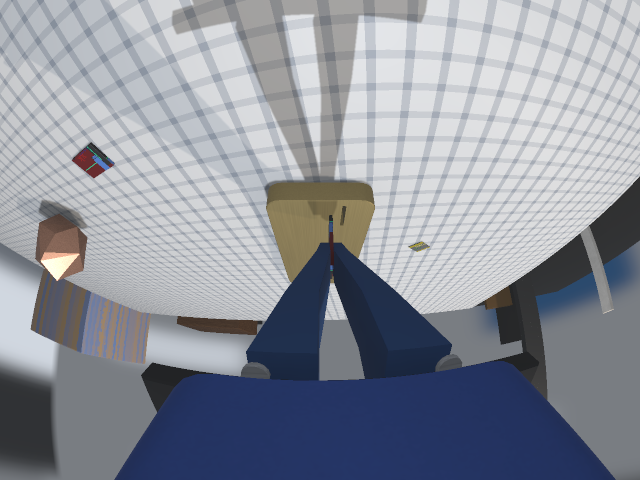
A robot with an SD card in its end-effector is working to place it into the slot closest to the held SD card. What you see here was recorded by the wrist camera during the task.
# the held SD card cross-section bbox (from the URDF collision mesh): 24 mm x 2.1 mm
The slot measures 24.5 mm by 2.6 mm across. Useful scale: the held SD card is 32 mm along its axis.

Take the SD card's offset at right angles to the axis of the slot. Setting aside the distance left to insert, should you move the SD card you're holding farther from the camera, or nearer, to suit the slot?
Farther
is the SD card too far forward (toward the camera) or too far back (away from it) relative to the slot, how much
too far forward, 5 mm
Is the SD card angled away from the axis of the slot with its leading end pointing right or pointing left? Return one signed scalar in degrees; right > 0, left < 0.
0
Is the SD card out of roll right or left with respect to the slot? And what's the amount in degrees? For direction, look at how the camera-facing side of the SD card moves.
1° left
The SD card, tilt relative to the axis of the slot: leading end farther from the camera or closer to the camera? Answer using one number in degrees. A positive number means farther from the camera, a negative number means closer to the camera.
0
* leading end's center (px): [330, 225]
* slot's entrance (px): [342, 216]
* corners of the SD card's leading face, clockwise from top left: [329, 215], [332, 215], [331, 234], [328, 234]
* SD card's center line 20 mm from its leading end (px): [331, 254]
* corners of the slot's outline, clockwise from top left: [342, 206], [346, 206], [343, 225], [339, 225]
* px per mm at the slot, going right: 1.5
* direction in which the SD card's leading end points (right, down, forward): [0.00, -0.89, 0.45]
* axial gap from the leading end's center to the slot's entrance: 9 mm
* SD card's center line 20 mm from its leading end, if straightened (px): [331, 254]
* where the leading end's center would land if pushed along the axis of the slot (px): [330, 212]
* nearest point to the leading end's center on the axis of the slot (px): [343, 228]
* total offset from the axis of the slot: 10 mm
